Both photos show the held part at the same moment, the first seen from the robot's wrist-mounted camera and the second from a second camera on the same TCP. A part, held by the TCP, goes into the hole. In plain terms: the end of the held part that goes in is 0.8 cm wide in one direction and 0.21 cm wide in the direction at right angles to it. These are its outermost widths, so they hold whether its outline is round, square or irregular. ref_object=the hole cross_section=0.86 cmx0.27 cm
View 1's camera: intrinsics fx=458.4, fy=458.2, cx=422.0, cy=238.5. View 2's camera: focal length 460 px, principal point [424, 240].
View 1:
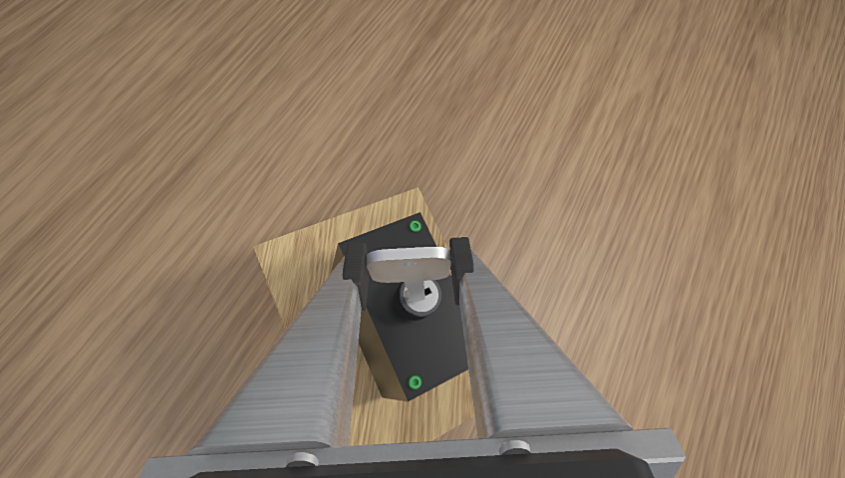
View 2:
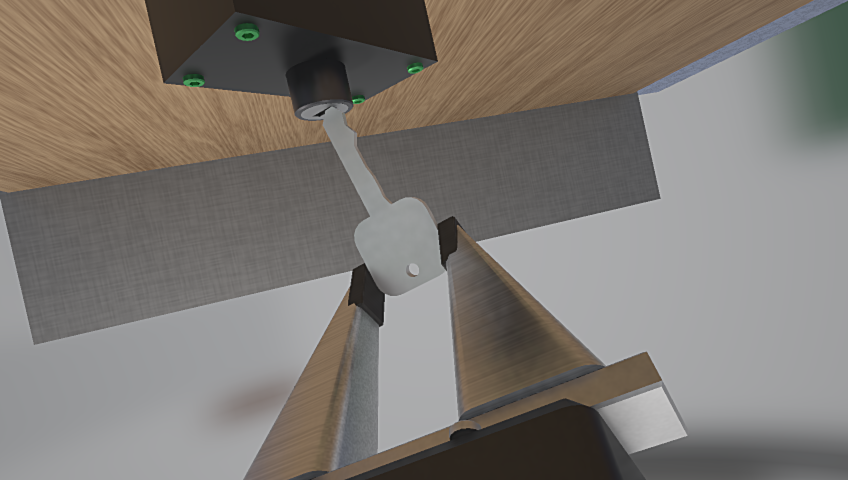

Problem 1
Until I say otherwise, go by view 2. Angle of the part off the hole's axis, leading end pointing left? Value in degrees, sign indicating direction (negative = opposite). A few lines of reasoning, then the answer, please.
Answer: Leading end at [330, 109]
50 mm back along its center line: [410, 262]
If it were straight, that would be at [368, 277]
The difference has a component of 44.0 px right
At about 3.46 px/mm, that's 44.0 / 3.46 = 12.7 mm
Its tail end leans asin(12.7 / 50) = 15° that way, so its leading end points left
Final answer: 15
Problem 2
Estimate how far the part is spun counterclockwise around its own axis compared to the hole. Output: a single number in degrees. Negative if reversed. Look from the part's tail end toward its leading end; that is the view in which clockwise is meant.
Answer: -23
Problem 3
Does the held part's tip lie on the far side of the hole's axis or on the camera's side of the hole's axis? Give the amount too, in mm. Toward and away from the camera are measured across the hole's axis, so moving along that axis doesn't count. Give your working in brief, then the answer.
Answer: View 2: leading end at [330, 109], hole at [324, 111]
View 1: leading end at [414, 299], hole at [421, 294]
Let g be the gap along the axis, d the offset away from view 2's camera, and s the offset to the right in view 2
s ≈ 1.7 mm
In view 2 it looks -0.4 mm out along the axis: 0.96 g + 0.29 d = -0.4
In view 1 it looks -3.2 mm out along the axis: 0.3 g + 0.84 d - 0.46 s = -3.2
Solving: g = 0.5 mm, d = -3.1 mm
Final answer: camera's side, 3.1 mm
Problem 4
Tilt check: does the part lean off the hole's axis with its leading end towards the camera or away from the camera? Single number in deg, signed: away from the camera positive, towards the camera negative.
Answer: 4
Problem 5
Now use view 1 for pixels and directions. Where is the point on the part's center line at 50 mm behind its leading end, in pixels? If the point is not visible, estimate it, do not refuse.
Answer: [408, 261]
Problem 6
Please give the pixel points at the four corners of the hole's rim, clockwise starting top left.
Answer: [410, 295], [429, 286], [432, 293], [413, 301]
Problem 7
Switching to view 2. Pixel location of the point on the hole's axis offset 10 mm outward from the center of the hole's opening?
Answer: [332, 144]
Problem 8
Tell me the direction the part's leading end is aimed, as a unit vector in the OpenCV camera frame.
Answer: [-0.46, -0.89, 0.02]
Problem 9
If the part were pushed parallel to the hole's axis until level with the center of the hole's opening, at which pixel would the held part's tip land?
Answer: [330, 107]
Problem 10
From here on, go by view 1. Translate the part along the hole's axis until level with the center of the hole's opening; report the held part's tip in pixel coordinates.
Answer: [414, 299]
